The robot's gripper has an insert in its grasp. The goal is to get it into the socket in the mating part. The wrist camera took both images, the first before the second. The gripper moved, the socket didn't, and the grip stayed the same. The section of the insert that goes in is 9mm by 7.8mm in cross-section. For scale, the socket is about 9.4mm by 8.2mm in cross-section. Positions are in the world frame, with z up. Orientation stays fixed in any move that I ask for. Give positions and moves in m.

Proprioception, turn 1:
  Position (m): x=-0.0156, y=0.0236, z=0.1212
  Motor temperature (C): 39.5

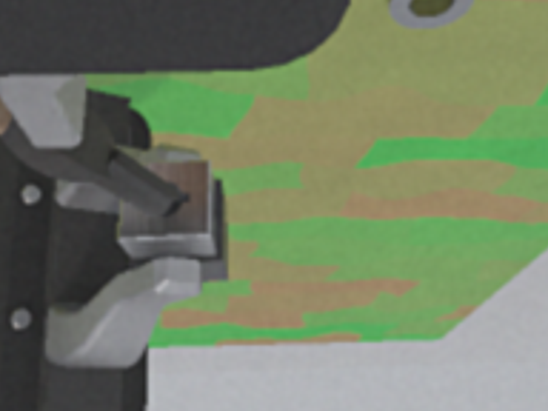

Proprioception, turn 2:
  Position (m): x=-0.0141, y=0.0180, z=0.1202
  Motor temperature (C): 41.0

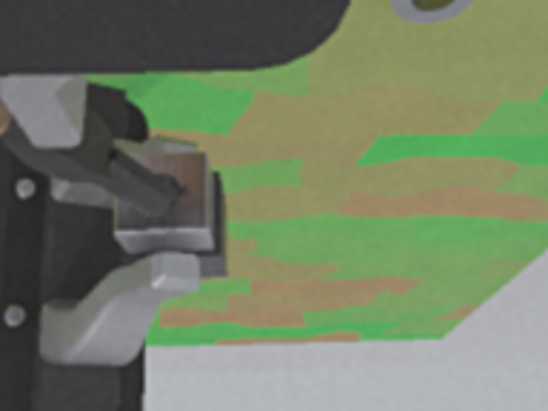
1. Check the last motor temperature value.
41.0 C

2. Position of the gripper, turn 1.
x=-0.0156, y=0.0236, z=0.1212
